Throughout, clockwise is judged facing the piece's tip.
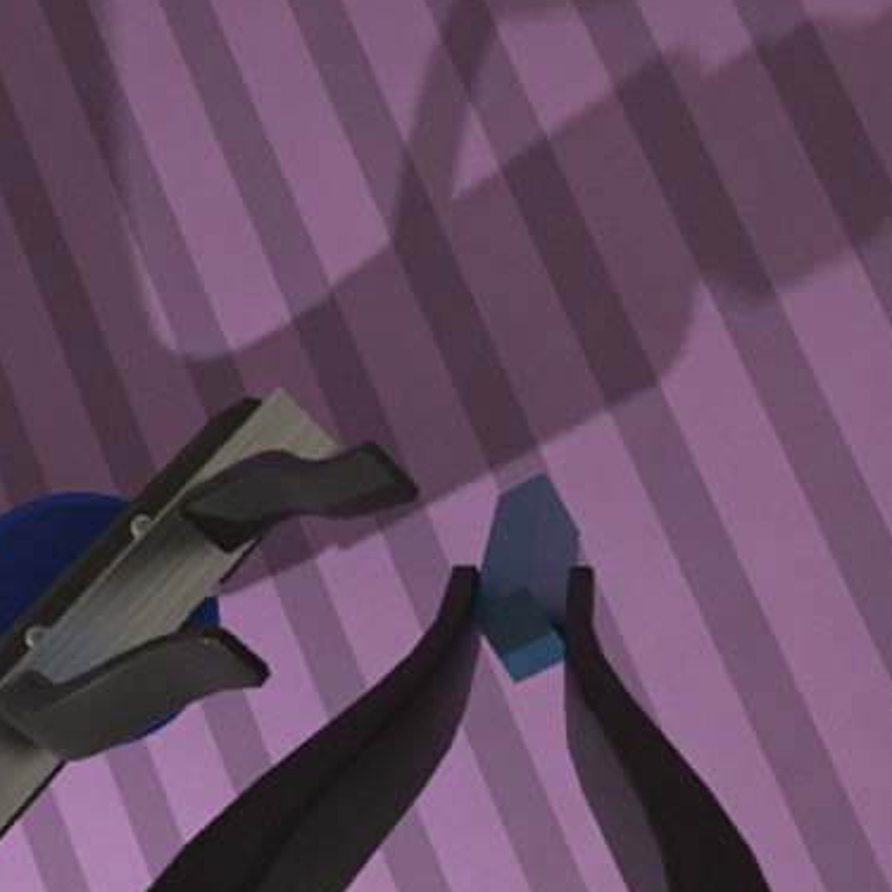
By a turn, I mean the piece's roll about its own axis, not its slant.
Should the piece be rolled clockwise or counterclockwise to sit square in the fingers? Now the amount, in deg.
counterclockwise, 29 deg
